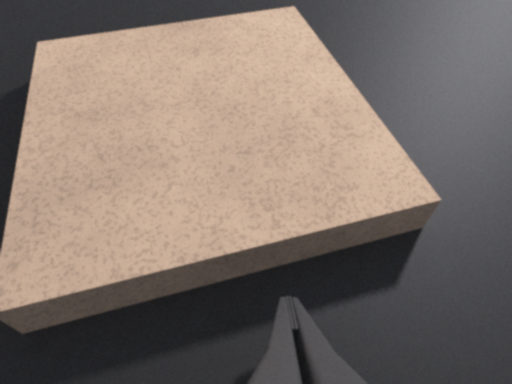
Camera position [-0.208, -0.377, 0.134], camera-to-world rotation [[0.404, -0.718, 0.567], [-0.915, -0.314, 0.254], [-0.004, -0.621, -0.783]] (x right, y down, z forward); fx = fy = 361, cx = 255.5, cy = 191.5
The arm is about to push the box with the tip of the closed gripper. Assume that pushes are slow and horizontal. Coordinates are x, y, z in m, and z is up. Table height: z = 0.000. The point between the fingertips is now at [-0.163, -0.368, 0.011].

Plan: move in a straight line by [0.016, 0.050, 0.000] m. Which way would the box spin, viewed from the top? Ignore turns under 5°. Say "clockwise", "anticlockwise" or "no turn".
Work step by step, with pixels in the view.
The push goes from [288, 312] to [185, 227].
In the view, it goes mostly left.
The center of mass is at [199, 120].
The push's line passes below the center of mass.
Pushing left, below the center of mass, turns it clockwise.
Answer: clockwise

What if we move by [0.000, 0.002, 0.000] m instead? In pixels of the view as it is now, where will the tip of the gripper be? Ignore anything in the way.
[281, 309]
